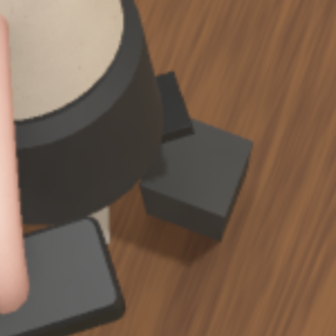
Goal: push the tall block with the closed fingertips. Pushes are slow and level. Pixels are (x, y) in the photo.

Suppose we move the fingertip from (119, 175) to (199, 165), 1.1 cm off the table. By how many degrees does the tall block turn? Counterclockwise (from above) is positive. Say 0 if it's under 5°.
-41
